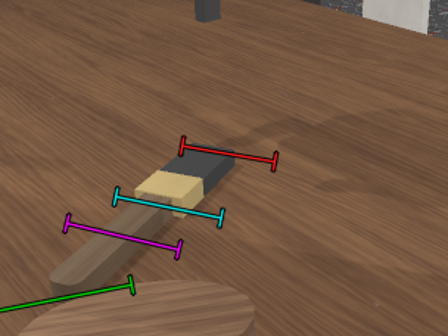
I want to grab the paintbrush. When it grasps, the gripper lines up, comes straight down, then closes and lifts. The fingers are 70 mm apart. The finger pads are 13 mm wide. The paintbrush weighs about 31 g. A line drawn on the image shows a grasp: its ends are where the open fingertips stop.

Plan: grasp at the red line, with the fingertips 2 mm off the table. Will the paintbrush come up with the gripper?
No.
